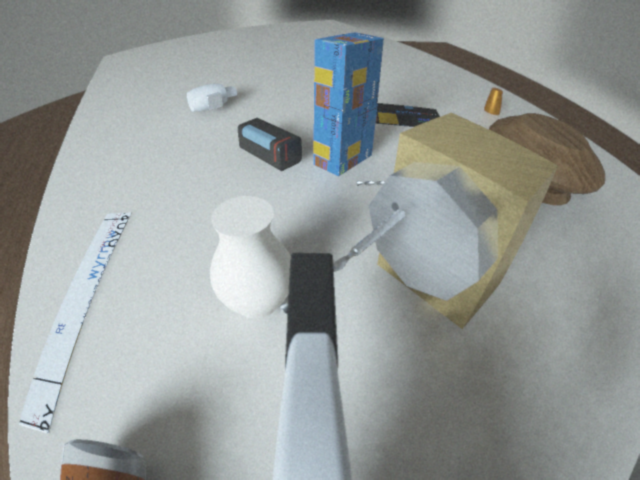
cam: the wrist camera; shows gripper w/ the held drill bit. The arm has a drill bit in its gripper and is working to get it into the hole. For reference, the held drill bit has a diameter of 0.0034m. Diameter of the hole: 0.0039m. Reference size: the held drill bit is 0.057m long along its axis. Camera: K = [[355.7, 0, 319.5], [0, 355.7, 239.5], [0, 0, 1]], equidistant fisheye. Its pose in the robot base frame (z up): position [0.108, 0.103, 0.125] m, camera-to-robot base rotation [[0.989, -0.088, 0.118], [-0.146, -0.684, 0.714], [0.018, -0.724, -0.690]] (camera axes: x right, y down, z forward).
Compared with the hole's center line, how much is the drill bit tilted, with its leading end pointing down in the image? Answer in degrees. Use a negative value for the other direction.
-6

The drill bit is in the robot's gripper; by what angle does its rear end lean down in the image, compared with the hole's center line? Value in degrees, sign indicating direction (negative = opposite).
6

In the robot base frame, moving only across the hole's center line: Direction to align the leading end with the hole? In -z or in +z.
-z

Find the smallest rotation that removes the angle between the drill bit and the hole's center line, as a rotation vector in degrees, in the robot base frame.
[-5, 7, -1]

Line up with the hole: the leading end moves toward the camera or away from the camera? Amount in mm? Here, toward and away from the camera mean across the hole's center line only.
away, 5.3 mm

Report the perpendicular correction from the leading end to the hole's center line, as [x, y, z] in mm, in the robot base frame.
[-3.1, 4.7, -2.5]

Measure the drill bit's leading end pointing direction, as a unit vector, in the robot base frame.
[0.82, 0.55, 0.15]

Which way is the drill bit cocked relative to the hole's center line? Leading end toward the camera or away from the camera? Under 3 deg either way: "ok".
toward

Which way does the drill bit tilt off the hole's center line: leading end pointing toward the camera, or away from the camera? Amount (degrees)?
toward, 6 deg
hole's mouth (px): x=395, y=206
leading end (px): x=401, y=212
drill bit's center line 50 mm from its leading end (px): x=299, y=296
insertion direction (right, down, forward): [0.75, -0.45, 0.49]
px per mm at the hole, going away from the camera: 1.7
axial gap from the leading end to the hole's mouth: 3.6 mm
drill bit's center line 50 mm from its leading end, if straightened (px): x=296, y=281
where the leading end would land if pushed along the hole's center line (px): x=407, y=208
